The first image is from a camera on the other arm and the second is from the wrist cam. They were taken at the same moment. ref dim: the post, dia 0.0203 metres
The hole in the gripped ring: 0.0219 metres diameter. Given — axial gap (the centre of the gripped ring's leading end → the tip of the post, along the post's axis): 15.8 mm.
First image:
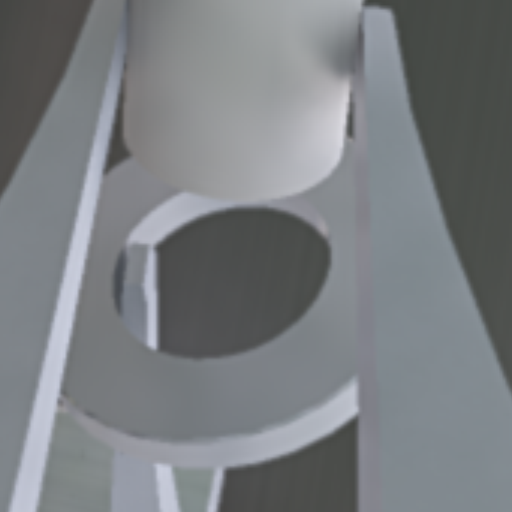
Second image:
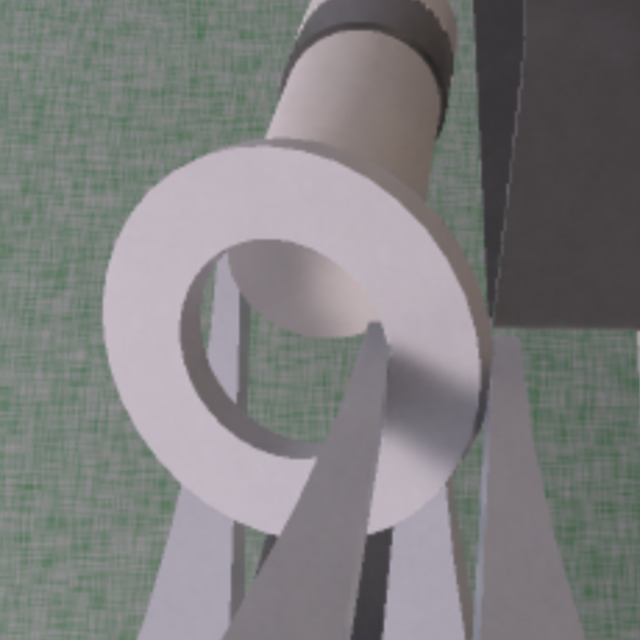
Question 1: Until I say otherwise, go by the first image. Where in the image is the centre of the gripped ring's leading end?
(220, 264)

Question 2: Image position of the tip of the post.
(232, 132)

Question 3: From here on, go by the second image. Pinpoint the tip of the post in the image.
(321, 257)

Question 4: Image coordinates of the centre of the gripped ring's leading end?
(300, 337)

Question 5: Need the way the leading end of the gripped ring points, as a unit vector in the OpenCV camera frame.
[0.39, -0.29, 0.88]

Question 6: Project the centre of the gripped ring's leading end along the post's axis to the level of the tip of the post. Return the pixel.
(321, 257)

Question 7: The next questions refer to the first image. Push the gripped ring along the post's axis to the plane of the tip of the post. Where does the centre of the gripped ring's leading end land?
(232, 131)

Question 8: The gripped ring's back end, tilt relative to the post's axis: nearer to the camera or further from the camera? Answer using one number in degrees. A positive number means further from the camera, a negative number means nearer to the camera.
10.7

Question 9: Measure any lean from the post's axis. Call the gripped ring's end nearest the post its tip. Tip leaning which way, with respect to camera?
Toward the camera.

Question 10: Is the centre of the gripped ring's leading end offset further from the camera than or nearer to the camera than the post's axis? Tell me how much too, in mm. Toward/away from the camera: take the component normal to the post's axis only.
Further, 0.1 mm
